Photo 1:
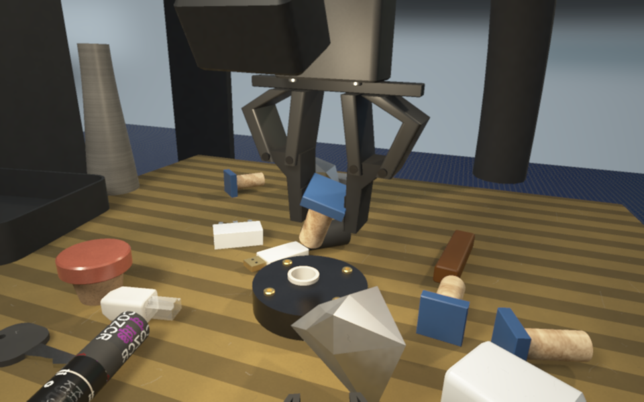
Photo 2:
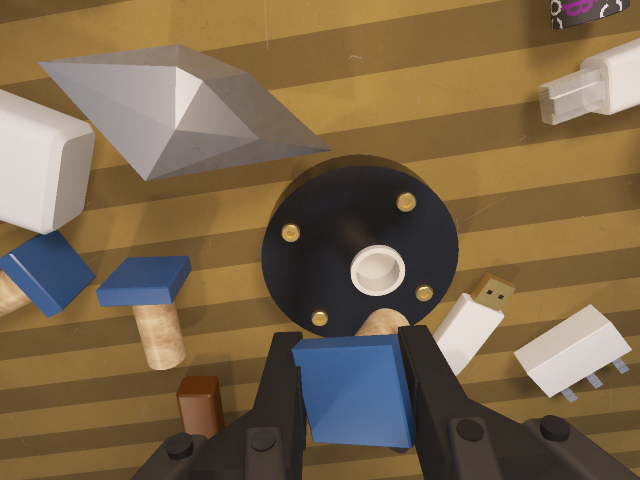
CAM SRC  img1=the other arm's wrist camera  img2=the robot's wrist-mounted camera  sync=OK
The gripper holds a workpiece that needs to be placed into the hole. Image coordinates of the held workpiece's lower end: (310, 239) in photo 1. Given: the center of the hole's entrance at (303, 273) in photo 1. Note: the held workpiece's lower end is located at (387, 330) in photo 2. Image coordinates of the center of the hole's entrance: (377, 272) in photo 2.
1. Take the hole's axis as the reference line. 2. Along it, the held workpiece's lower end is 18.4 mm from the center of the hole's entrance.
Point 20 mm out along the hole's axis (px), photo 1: (303, 243)
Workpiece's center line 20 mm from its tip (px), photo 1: (319, 216)
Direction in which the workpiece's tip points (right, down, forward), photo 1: [-0.28, 0.72, 0.64]
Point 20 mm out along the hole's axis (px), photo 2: (387, 304)
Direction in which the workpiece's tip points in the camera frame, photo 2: [0.38, -0.21, 0.90]
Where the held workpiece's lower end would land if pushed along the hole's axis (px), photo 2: (379, 298)
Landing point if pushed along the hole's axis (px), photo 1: (310, 265)
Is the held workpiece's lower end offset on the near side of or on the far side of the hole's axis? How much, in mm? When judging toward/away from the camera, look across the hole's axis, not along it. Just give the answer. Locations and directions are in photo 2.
10.4 mm to the far side
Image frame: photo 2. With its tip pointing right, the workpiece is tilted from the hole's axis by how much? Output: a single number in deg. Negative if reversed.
18
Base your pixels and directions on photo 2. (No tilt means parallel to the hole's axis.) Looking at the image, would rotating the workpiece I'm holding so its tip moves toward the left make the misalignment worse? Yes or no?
No
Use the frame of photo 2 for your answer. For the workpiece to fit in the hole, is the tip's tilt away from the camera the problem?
Yes
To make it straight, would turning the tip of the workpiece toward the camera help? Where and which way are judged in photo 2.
Yes
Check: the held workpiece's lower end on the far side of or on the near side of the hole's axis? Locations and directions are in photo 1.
Far side
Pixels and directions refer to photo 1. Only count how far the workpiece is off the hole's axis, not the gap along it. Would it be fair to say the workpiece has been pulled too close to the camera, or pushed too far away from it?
pushed
